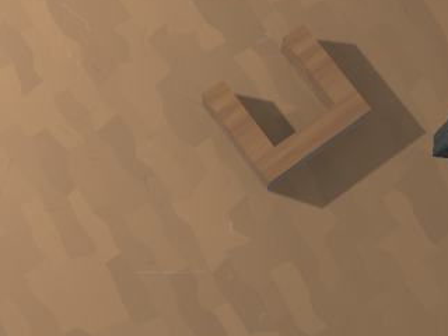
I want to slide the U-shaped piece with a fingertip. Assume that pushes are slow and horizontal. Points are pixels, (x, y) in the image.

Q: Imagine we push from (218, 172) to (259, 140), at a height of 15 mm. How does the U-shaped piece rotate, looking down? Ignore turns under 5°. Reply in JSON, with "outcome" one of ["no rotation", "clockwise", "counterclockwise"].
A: {"outcome": "no rotation"}
